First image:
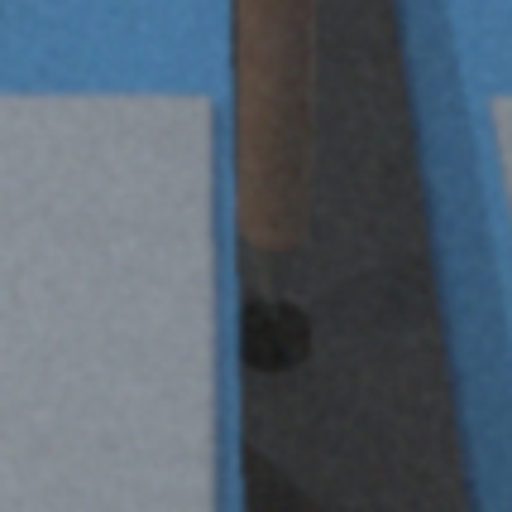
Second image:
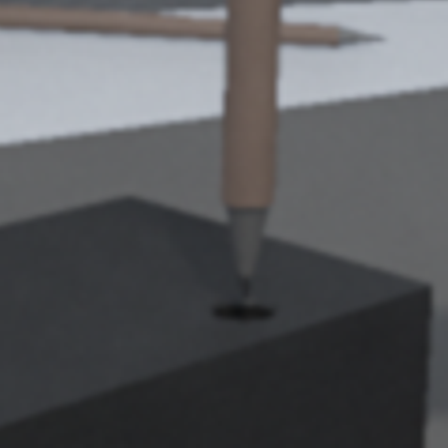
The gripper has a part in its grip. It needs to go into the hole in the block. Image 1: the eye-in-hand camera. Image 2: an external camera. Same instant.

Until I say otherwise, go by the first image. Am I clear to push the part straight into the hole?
Yes. It's lined up and straight, so push it straight in.
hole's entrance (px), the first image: (271, 329)
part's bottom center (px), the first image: (272, 318)
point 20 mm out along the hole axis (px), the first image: (275, 179)
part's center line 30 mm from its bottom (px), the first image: (276, 86)
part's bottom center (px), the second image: (244, 298)
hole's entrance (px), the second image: (243, 309)
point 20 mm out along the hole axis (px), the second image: (248, 163)
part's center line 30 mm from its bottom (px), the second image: (251, 77)
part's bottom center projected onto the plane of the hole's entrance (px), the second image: (244, 309)
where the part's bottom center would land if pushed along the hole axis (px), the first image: (272, 330)
